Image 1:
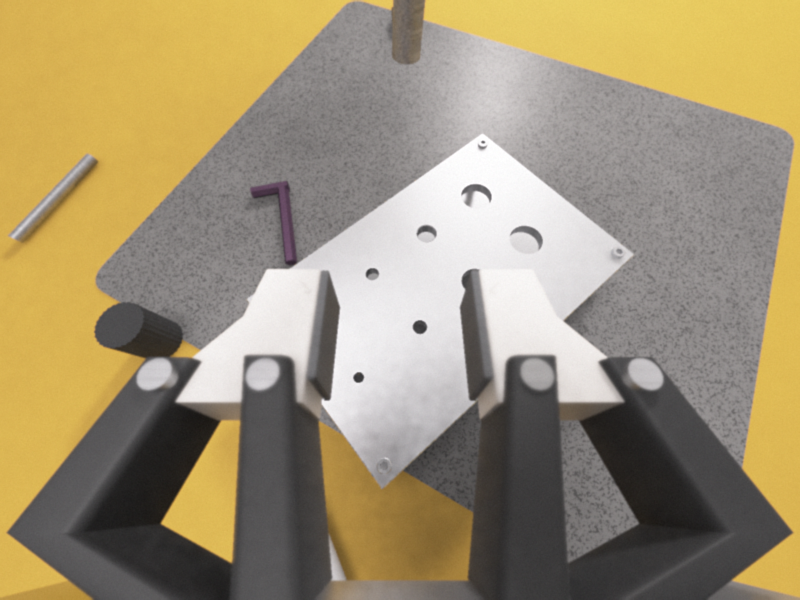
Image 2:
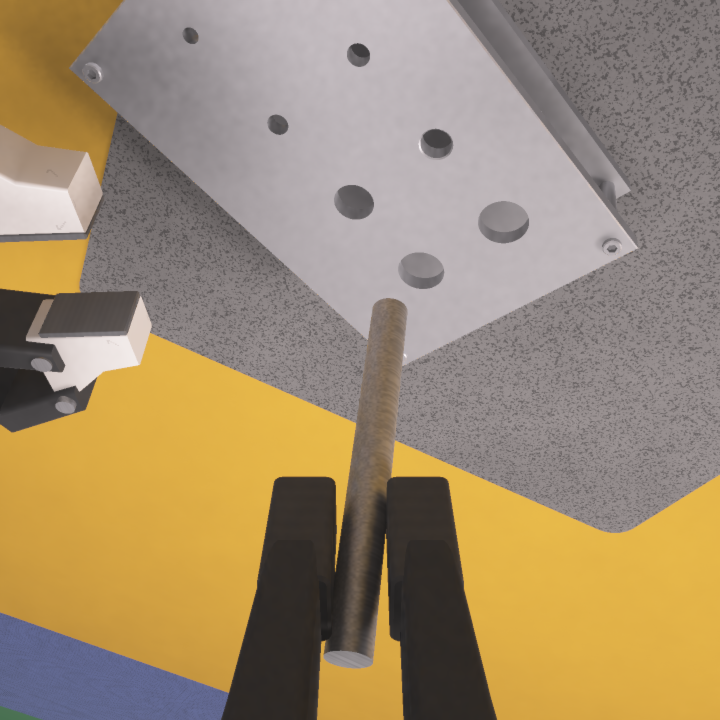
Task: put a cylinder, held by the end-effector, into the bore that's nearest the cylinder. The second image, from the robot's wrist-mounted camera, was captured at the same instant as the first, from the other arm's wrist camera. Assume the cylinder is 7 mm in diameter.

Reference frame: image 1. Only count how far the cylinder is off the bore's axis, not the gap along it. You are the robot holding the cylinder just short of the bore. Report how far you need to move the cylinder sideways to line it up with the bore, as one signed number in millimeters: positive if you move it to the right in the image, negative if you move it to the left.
+8.8 mm
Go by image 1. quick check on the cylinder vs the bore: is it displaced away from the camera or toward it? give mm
toward the camera, 0.8 mm
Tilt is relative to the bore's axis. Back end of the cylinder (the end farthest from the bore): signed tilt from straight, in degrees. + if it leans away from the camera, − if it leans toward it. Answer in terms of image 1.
4.0°
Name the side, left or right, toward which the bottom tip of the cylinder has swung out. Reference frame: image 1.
left
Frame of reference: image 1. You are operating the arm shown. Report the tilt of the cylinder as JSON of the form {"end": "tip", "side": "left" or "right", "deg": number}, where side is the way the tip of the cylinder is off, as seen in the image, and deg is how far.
{"end": "tip", "side": "left", "deg": 4.0}
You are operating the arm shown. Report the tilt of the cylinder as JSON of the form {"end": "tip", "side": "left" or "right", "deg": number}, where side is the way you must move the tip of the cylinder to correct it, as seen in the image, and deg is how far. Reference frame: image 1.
{"end": "tip", "side": "right", "deg": 4.0}
